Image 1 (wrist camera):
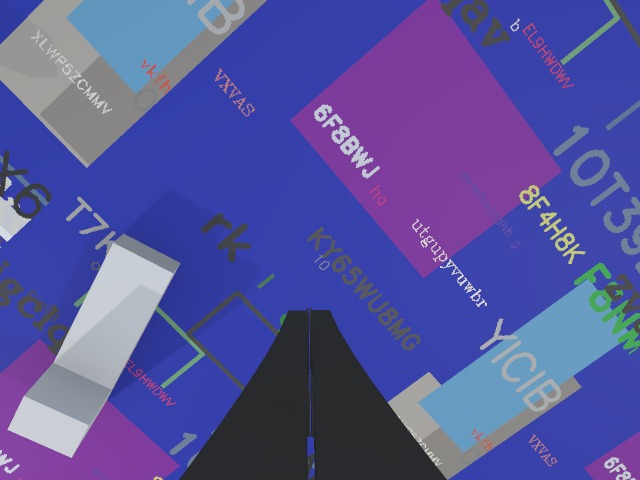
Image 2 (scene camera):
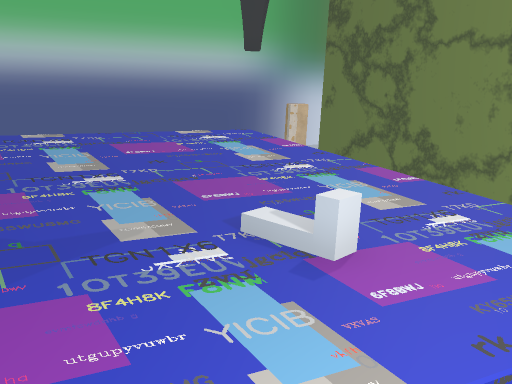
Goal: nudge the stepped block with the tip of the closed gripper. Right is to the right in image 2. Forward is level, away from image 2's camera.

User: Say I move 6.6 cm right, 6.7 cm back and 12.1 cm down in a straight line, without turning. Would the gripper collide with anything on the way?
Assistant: No.
